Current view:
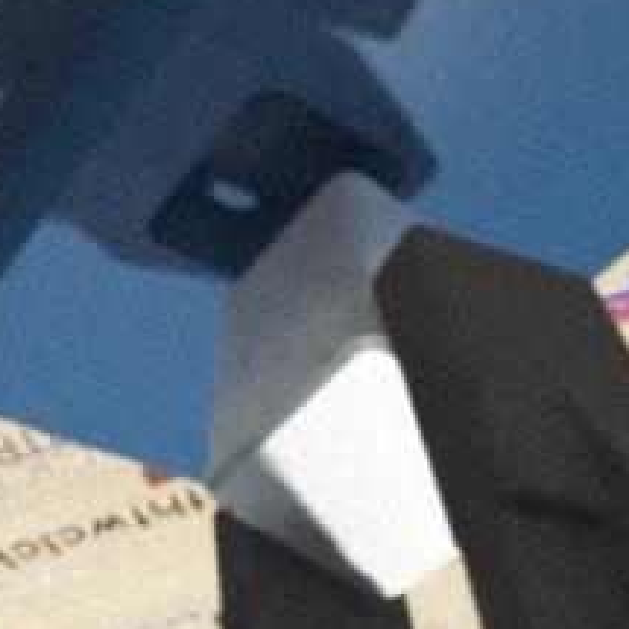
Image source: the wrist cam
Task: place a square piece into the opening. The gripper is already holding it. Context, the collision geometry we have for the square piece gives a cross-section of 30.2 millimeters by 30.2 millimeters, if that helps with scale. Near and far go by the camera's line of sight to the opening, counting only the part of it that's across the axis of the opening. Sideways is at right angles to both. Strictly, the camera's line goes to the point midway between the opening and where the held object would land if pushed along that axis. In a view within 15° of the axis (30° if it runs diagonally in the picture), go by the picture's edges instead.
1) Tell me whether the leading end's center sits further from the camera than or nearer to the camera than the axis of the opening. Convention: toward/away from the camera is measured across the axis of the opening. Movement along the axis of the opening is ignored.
Further
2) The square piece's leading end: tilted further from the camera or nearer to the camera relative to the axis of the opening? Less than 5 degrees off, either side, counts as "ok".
Further
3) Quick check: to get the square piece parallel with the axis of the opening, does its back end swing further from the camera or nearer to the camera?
Further
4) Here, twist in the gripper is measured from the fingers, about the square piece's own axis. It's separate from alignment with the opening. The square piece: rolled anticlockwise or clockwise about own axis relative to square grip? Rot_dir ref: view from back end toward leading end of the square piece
Clockwise
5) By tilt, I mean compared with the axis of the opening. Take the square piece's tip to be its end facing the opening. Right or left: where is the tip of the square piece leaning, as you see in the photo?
right
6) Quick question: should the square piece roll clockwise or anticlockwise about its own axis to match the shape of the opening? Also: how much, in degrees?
0.4 degrees clockwise
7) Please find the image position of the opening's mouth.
(275, 202)
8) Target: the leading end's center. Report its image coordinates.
(354, 292)
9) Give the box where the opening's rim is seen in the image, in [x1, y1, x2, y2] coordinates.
[136, 78, 416, 301]
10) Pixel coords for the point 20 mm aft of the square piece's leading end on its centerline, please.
(364, 371)
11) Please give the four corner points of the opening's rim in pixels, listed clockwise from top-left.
(264, 78), (416, 170), (284, 301), (136, 233)
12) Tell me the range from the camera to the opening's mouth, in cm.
15.3 cm
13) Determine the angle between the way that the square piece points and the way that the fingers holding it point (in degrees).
10.6
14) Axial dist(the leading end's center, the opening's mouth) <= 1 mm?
No
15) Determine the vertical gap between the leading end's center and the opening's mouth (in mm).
15.0
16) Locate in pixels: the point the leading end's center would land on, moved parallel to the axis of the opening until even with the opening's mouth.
(328, 228)
